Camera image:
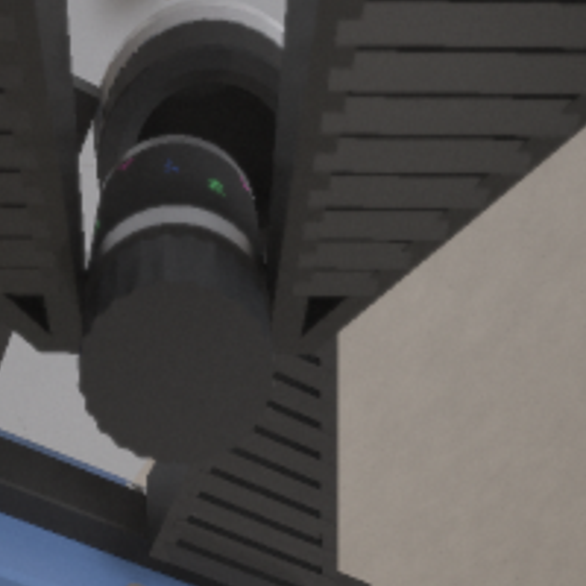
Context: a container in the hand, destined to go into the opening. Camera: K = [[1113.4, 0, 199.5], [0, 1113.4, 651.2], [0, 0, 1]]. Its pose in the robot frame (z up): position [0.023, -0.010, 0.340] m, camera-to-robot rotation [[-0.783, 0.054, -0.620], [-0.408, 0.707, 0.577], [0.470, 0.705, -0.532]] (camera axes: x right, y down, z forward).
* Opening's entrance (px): [212, 174]
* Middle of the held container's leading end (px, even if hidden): [176, 213]
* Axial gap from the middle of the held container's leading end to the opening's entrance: 11 mm
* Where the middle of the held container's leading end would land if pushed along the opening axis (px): [176, 187]

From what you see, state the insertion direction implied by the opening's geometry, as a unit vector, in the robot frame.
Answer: [-0.50, 0.00, -0.87]

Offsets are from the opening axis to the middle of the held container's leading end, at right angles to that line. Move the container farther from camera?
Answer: No

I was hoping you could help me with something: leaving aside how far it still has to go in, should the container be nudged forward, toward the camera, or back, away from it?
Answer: forward

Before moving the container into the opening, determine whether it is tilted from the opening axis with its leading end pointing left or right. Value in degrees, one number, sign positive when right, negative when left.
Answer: 0

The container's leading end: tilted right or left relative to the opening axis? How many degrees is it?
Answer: 0 degrees

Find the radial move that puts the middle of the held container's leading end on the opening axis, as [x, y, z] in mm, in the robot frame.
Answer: [-3.3, -3.6, 1.9]

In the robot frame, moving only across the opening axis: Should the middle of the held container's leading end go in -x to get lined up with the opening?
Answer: Yes
